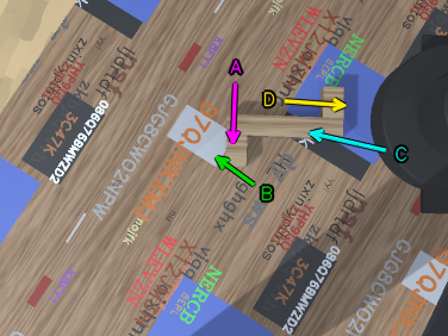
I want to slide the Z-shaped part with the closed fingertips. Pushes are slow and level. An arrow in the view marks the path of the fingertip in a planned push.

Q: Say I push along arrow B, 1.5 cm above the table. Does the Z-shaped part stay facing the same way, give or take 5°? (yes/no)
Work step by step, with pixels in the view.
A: The push goes from (253, 184) to (217, 158).
In the view, it goes mostly left.
The center of mass is at (284, 127).
The push's line passes below the center of mass.
Pushing left, below the center of mass, turns it clockwise.
Answer: no
